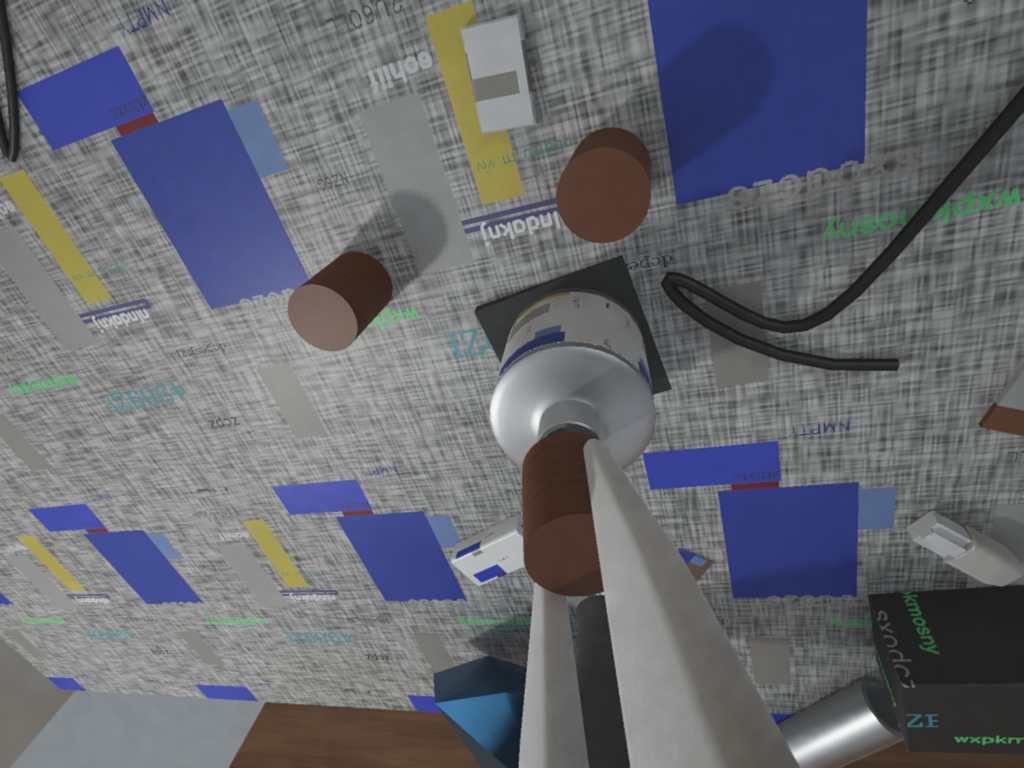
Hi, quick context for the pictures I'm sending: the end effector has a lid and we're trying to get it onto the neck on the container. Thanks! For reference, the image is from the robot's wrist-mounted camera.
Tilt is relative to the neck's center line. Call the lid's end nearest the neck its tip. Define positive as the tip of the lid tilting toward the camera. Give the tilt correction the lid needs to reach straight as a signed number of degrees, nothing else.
2
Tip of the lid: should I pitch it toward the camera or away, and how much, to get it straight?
Toward, 2°
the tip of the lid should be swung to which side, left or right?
right
